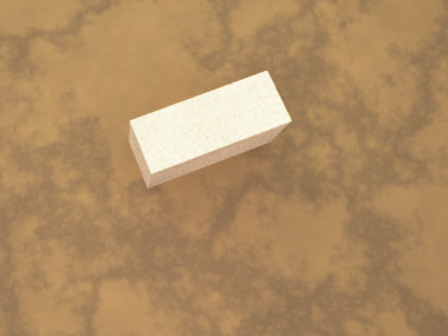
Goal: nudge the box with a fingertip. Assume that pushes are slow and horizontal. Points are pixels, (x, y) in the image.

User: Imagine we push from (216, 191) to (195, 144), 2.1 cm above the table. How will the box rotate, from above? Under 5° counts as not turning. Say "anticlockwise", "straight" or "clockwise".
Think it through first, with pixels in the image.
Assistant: In the image, it goes mostly up.
The center of mass is at (204, 132).
The push's line passes left of the center of mass.
Pushing up, left of the center of mass, turns it clockwise.
Answer: clockwise
